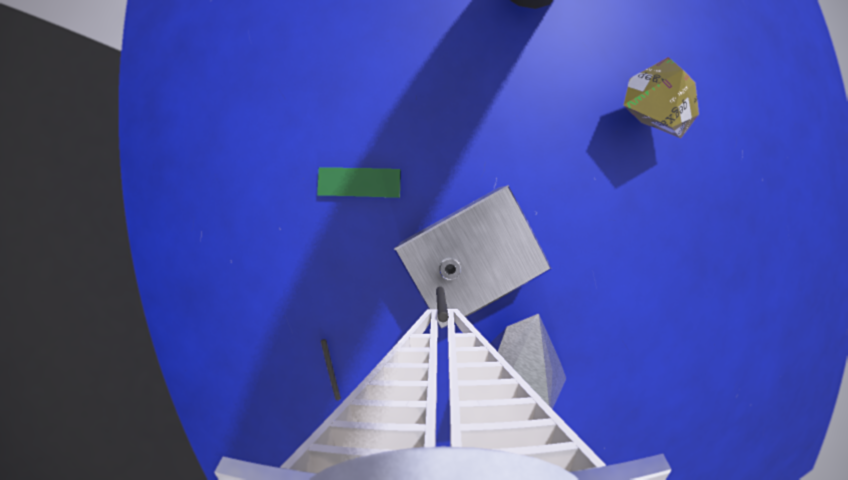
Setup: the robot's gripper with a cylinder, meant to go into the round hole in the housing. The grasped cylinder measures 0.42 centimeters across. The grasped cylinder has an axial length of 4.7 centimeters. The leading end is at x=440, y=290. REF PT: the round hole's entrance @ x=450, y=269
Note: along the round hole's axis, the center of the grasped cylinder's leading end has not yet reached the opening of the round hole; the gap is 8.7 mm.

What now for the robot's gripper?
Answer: Shift the cylinder 5 mm to the right and 9 mm toward the top of the picture. Then slide it straight in.

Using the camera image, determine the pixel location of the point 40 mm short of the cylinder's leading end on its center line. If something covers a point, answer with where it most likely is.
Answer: x=442, y=312

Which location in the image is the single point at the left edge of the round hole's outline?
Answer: x=444, y=269

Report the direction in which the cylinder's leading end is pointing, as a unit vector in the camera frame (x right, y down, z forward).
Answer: [0.02, -0.09, 1.00]

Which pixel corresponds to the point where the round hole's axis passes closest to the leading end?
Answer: x=450, y=272

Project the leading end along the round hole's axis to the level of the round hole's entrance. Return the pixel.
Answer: x=440, y=286

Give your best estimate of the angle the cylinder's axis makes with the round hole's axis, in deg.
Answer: 2 deg

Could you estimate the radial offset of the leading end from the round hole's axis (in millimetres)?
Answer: 11 mm
